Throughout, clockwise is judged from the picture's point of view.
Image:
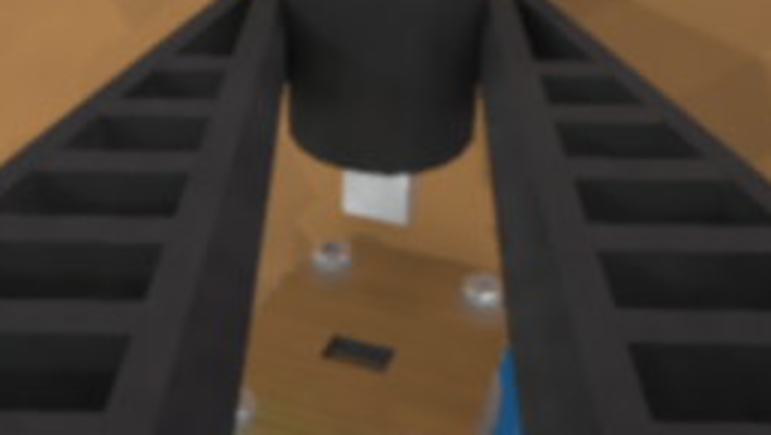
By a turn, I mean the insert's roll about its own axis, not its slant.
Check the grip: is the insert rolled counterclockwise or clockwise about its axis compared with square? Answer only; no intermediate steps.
Clockwise
